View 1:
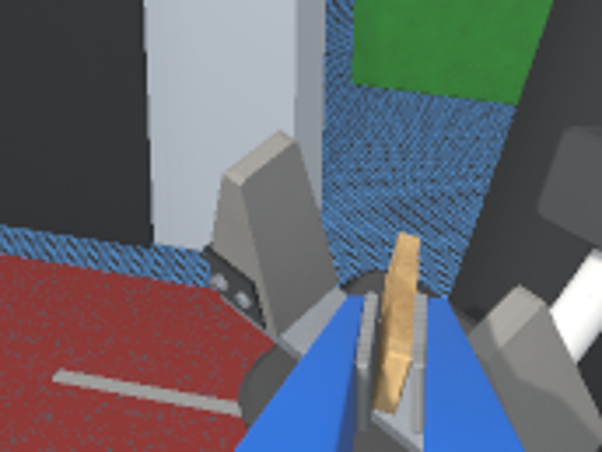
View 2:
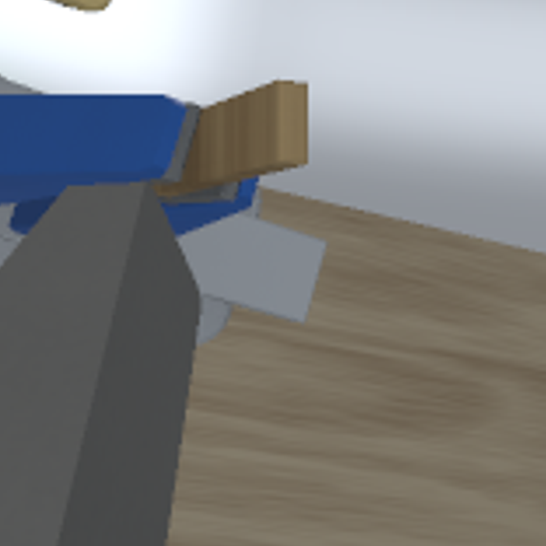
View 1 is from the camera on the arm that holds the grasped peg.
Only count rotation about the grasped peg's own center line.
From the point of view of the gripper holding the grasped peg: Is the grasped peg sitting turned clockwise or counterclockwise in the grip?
Clockwise
